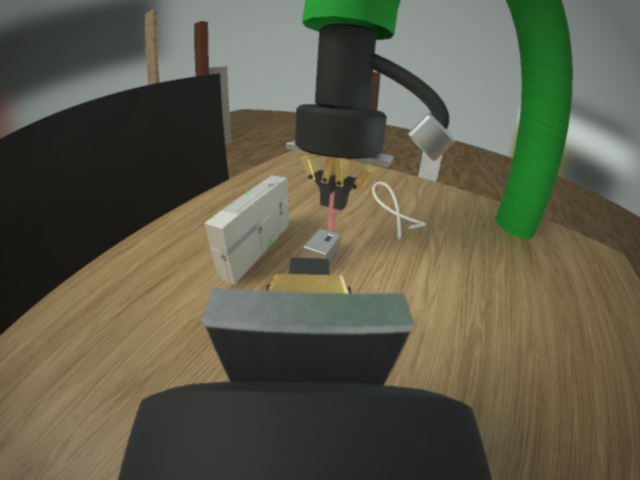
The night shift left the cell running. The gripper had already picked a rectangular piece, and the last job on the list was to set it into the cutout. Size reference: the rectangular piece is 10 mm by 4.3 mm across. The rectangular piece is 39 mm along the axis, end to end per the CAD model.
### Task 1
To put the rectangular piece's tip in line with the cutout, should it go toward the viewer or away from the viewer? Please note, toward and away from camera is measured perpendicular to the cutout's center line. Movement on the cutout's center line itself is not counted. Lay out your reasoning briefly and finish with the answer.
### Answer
Bottom at (331, 227), cutout at (328, 237)
Gap along the axis ≈ 9.4 mm
Pushed straight in, it lands at (330, 234)
Its miss has a component of 3.2 px away from the viewer
Scale that way ≈ 0.54 px/mm
Offset = 3.2 / 0.54 = 5.9 mm
Answer: toward
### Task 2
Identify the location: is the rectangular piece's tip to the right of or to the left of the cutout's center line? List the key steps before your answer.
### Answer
Bottom at (331, 227), cutout at (328, 237)
Gap along the axis ≈ 9.4 mm
Pushed straight in, it lands at (330, 234)
Its miss has a component of 2.2 px to the right
Scale that way ≈ 0.95 px/mm
Offset = 2.2 / 0.95 = 2.3 mm
Answer: right
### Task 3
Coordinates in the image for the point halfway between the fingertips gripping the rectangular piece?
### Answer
(333, 205)
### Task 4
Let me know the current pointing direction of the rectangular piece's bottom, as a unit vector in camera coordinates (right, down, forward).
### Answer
[-0.05, 0.82, 0.57]
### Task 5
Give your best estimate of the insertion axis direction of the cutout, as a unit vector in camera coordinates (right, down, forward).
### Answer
[-0.03, 0.81, 0.58]
